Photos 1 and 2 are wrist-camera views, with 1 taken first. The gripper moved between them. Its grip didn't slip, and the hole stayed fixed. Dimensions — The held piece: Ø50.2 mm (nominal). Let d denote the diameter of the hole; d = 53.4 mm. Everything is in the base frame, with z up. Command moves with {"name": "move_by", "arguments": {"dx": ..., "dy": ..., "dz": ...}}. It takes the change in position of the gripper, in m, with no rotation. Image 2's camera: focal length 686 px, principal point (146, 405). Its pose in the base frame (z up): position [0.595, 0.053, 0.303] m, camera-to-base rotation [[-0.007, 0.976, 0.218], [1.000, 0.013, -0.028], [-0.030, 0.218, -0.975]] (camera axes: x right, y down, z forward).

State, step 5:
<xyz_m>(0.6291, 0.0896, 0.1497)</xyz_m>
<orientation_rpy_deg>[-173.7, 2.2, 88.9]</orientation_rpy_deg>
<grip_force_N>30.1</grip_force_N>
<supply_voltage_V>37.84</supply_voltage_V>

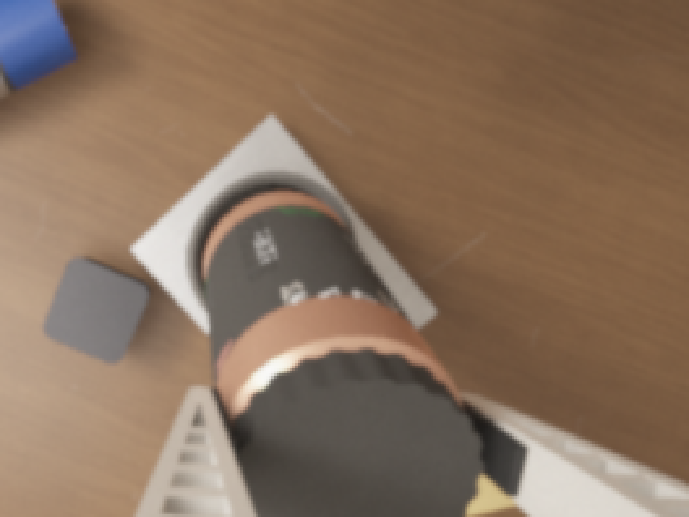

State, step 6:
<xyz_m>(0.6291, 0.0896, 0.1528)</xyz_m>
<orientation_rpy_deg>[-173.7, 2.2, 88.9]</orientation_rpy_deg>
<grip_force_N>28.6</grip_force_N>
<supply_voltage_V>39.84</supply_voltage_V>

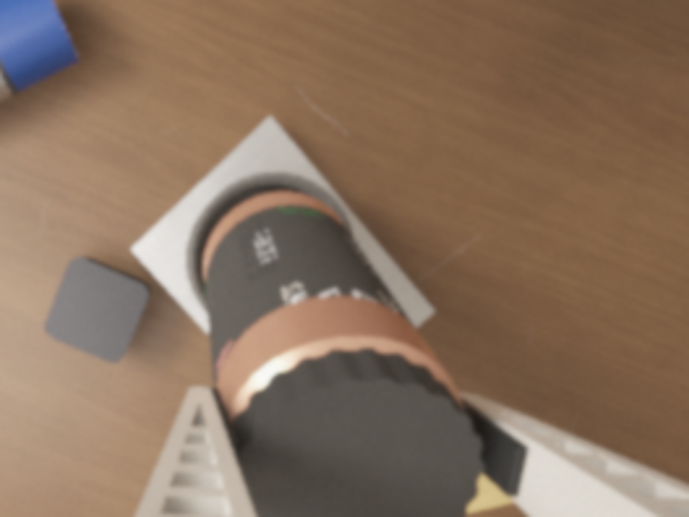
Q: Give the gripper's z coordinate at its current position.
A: 0.1528 m
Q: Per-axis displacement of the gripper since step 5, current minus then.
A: (0.0000, 0.0000, 0.0031)
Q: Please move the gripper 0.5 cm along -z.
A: {"name": "move_by", "arguments": {"dx": 0.0000, "dy": 0.0000, "dz": -0.0050}}
